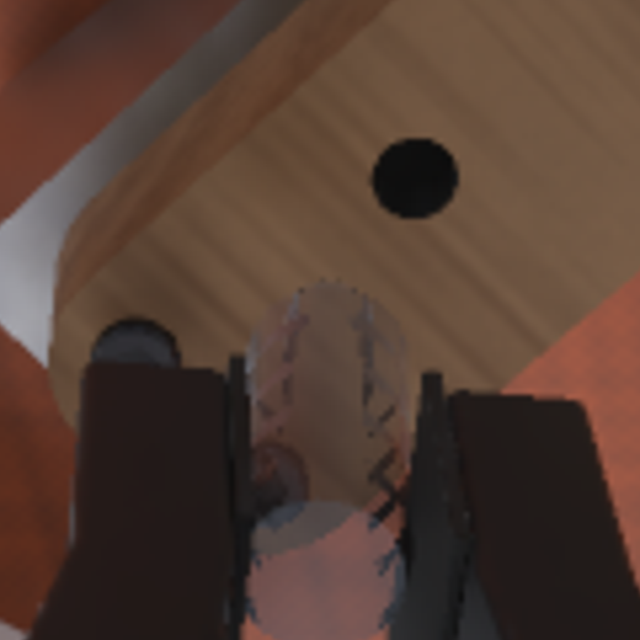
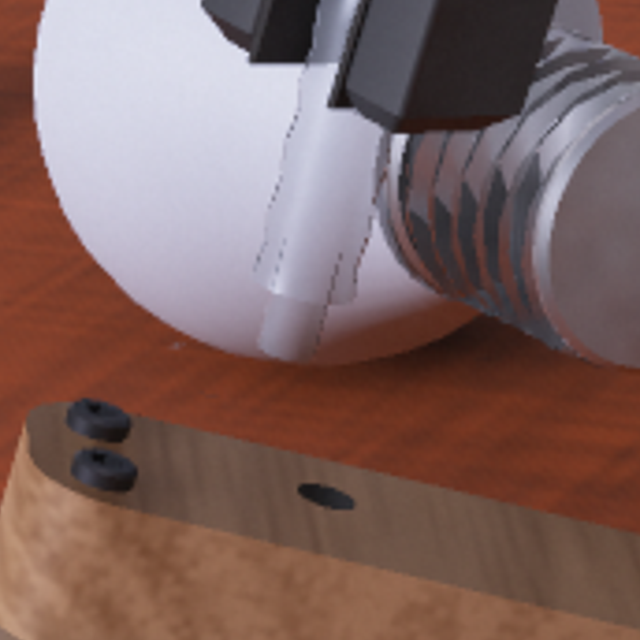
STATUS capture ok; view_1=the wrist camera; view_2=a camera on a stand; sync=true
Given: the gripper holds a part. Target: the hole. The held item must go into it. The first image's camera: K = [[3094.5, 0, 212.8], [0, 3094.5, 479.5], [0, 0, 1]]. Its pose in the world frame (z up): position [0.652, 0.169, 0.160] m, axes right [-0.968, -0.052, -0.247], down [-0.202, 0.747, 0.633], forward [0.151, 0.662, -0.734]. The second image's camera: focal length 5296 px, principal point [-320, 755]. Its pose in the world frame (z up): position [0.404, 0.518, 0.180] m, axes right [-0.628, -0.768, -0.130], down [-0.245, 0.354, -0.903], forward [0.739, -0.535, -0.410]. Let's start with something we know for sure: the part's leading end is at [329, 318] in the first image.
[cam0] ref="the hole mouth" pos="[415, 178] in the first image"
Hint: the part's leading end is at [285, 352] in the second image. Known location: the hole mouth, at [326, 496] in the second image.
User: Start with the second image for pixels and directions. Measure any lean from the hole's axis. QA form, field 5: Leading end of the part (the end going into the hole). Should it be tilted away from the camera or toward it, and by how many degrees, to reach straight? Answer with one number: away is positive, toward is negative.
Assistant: 2.1°
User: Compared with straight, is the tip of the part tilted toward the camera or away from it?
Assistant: The tip is tilted 2.1° toward the camera.
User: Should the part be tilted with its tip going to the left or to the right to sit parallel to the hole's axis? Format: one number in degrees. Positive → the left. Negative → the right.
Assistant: 2.7
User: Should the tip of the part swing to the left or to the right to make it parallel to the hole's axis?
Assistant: left
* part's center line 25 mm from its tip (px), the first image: [321, 546]
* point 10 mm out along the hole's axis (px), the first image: [429, 250]
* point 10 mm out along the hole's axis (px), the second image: [365, 374]
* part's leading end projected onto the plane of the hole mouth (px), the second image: [248, 474]
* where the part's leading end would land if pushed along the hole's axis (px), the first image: [321, 244]
